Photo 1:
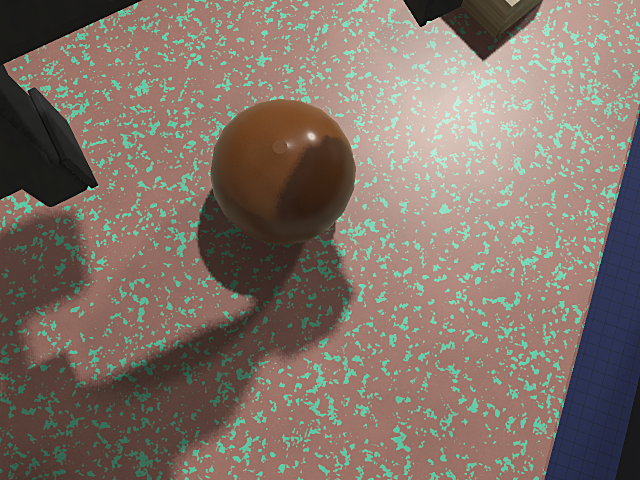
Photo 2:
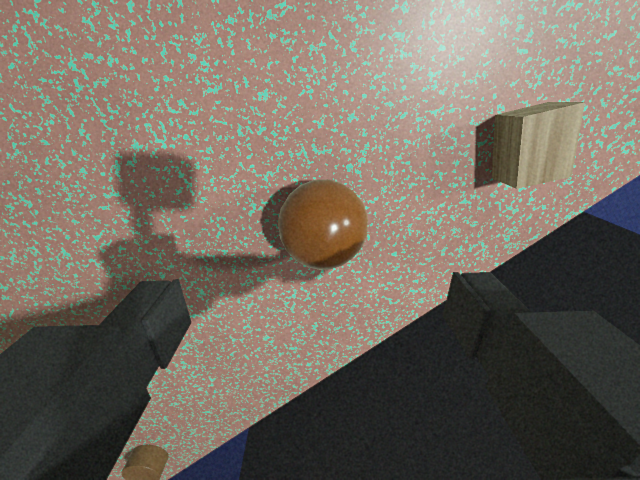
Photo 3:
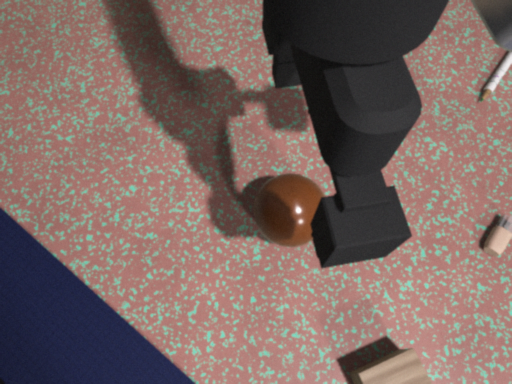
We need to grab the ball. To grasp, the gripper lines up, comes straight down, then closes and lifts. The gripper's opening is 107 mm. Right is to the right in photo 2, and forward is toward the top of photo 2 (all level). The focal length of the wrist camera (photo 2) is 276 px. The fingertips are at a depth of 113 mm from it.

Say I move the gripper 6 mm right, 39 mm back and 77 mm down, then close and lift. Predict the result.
It slips out as the fingers close.
